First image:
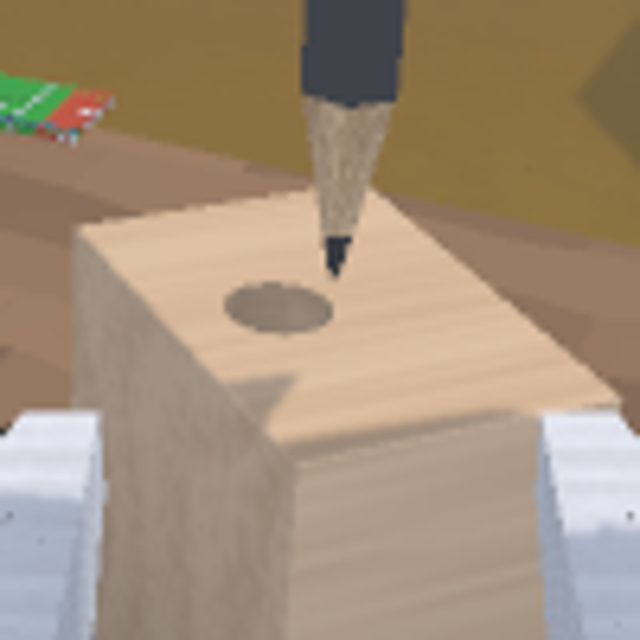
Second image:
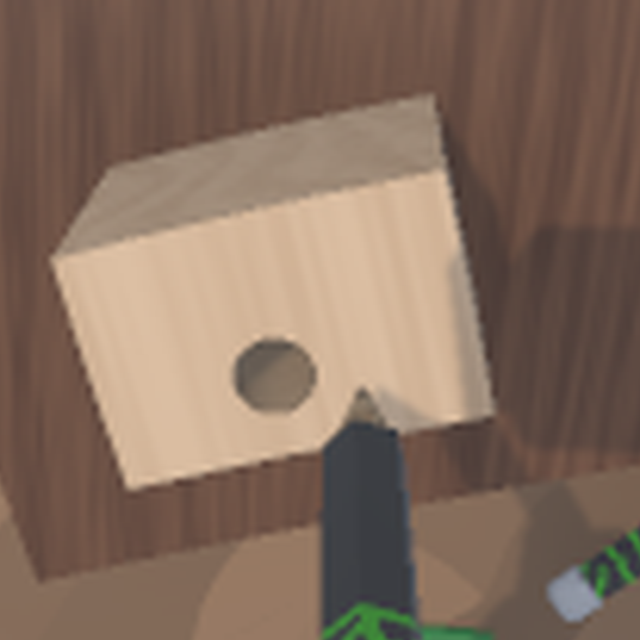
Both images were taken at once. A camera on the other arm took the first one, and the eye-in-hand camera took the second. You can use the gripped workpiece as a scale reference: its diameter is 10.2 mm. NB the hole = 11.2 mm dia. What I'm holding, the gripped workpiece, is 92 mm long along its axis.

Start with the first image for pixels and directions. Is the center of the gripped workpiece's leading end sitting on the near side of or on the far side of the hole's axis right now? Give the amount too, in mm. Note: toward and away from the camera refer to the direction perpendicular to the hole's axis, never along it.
Near side, 10.8 mm
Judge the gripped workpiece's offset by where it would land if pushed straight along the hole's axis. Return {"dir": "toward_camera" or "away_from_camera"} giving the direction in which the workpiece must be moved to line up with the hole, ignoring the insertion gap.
{"dir": "away_from_camera"}
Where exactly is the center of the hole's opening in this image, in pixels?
[278, 308]
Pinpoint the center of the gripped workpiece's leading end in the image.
[334, 276]
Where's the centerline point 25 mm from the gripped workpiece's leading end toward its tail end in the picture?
[353, 27]
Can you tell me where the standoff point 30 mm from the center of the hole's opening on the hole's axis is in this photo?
[297, 24]
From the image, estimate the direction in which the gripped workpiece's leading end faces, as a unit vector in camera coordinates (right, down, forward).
[-0.07, 0.83, 0.56]
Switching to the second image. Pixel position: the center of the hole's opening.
[274, 376]
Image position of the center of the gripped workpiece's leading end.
[362, 390]
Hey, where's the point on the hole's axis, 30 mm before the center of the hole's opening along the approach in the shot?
[259, 475]
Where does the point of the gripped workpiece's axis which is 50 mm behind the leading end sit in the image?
[369, 593]
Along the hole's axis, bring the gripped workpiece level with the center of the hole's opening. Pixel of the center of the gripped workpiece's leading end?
[363, 363]
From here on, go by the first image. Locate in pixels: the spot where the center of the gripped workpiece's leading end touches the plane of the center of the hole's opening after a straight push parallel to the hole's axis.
[327, 363]
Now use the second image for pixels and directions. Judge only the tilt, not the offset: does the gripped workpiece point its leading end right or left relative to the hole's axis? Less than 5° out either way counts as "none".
none
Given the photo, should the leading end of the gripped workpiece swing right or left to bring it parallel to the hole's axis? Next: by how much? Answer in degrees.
Right, 1°
